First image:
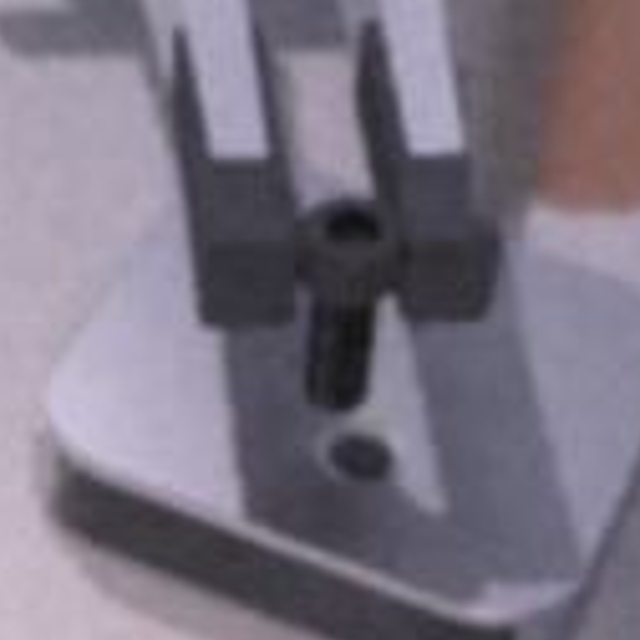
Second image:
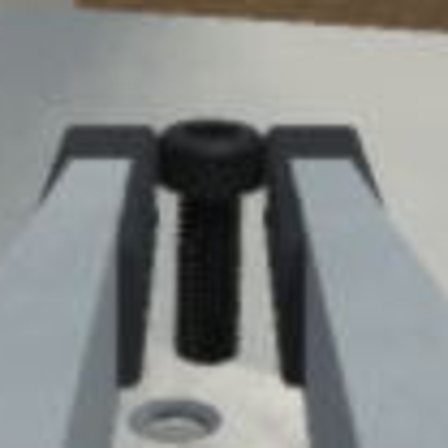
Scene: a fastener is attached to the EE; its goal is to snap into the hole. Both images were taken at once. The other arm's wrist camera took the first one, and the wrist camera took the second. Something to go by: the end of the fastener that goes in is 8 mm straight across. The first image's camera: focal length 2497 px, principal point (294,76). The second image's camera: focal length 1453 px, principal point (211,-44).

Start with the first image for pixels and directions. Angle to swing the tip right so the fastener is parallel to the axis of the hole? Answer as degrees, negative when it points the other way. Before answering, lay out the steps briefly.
Tip at (336,391)
20 mm back along its center line: (348,271)
If it were straight, that would be at (352,269)
The difference has a component of 3.3 px left
At about 8.77 px/mm, that's 3.3 / 8.77 = 0.4 mm
Its top leans asin(0.4 / 20) = 1° that way, so its tip points right
So: -1
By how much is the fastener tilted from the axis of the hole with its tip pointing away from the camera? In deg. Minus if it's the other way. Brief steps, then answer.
Tip at (336,391)
20 mm back along its center line: (348,271)
If it were straight, that would be at (352,269)
The difference has a component of 2.5 px towards the camera
At about 6.08 px/mm, that's 2.5 / 6.08 = 0.4 mm
Its top leans asin(0.4 / 20) = 1° that way, so its tip points away from the camera
So: +1
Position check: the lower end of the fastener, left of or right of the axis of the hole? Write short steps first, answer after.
Tip at (336,391), hole at (362,450)
Gap along the axis ≈ 9.1 mm
Pushed straight in, it lands at (329,443)
Its miss has a component of 33.1 px left
Scale that way ≈ 8.24 px/mm
Offset = 33.1 / 8.24 = 4.0 mm
So: Left
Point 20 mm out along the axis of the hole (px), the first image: (379,333)
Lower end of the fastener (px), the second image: (206,352)
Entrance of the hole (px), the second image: (174,420)
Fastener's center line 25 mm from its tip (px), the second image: (211,145)
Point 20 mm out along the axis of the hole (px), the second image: (173,259)
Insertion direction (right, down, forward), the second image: [0.00, 0.99, 0.16]
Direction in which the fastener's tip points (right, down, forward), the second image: [-0.02, 0.99, 0.15]
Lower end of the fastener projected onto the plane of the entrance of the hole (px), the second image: (206,425)
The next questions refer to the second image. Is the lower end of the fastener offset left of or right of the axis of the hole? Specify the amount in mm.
Right, 3.8 mm
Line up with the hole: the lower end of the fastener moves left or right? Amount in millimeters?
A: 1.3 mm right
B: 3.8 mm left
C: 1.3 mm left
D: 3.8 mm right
B
